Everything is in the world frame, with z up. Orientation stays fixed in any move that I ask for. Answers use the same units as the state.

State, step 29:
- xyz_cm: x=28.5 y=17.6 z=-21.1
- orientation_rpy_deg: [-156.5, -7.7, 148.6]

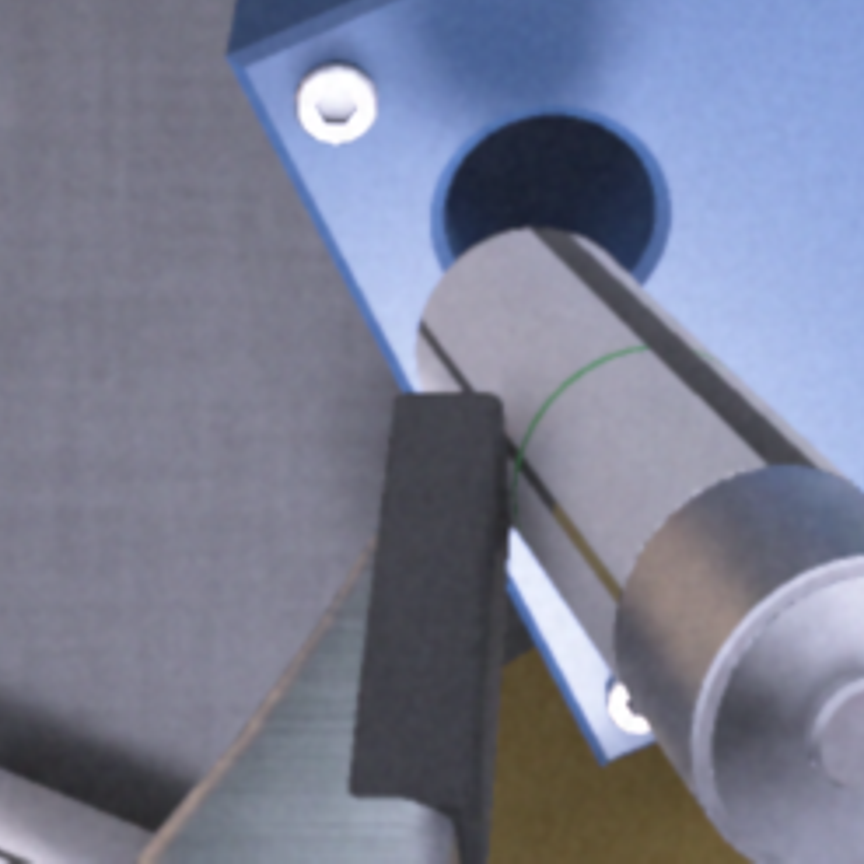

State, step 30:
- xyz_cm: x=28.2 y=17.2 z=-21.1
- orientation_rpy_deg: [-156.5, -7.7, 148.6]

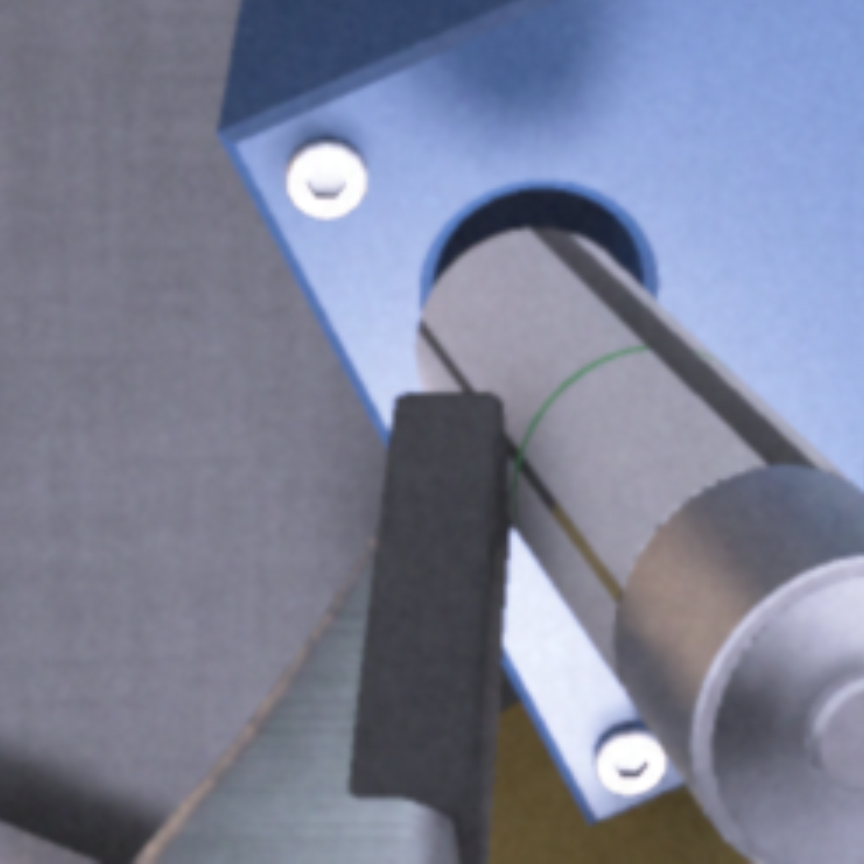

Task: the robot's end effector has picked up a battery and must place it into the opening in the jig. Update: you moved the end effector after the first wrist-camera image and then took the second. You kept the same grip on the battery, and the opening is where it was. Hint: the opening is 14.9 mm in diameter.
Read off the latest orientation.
[-156.5, -7.7, 148.6]
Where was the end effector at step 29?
x=28.5 y=17.6 z=-21.1
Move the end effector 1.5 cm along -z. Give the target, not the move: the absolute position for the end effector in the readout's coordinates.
x=28.2 y=17.2 z=-22.6
